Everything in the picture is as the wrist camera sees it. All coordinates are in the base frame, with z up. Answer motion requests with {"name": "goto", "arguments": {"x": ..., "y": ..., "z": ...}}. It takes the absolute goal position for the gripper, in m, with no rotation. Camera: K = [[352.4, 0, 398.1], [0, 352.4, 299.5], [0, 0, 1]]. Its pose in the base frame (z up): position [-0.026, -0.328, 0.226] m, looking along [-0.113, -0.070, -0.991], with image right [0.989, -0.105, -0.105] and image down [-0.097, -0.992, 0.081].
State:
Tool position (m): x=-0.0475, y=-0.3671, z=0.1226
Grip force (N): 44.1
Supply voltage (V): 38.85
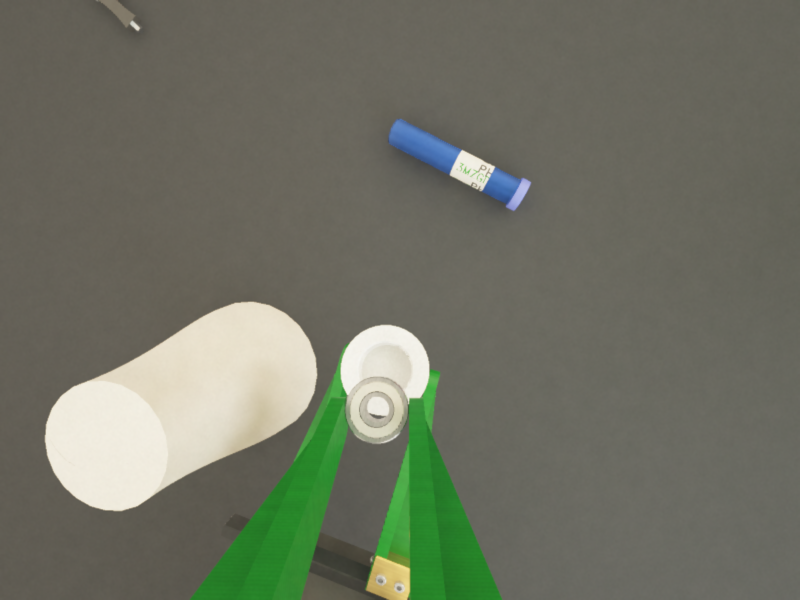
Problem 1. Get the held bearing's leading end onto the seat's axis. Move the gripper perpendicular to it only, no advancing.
{"name": "goto", "arguments": {"x": -0.0464, "y": -0.3555, "z": 0.1185}}
